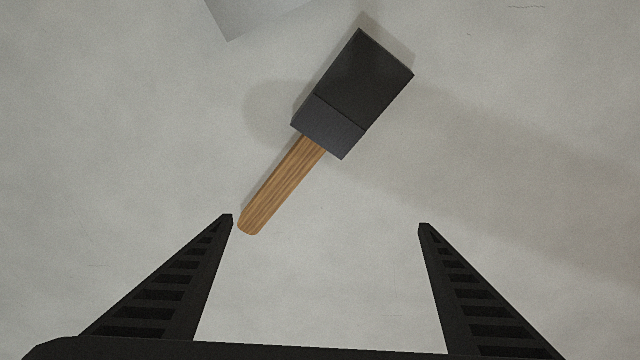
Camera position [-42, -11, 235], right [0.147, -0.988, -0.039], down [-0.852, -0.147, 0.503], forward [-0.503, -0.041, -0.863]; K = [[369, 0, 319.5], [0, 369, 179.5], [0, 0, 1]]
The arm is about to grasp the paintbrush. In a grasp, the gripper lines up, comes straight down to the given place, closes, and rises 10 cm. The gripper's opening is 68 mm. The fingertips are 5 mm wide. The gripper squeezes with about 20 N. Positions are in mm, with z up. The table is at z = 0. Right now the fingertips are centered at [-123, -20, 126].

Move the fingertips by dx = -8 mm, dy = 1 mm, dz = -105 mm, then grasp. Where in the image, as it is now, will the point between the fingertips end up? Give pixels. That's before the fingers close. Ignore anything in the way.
[325, 131]

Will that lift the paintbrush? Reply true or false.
false
